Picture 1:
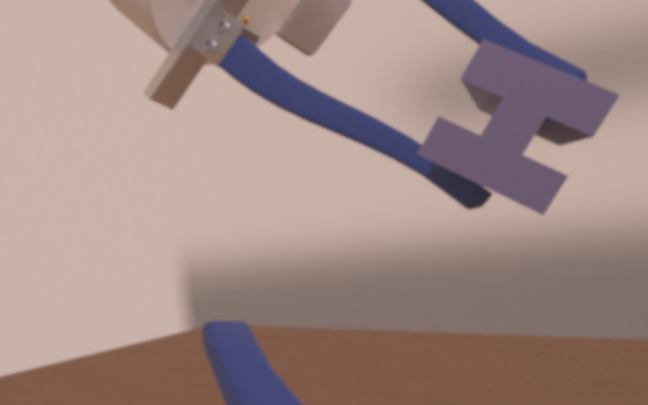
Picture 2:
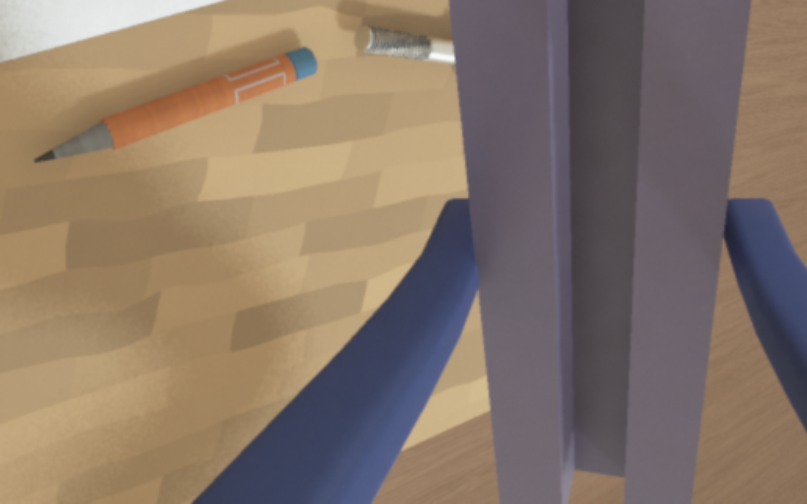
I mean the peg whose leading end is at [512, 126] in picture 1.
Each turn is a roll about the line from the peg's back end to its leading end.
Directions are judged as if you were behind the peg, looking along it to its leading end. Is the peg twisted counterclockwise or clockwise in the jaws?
clockwise
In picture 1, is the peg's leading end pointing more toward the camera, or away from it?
toward
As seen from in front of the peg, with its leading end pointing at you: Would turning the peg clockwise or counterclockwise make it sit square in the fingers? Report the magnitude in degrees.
9° clockwise
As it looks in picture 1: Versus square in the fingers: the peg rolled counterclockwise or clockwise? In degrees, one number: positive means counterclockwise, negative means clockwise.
+9
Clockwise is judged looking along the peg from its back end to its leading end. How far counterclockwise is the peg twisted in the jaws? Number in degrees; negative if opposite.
-9
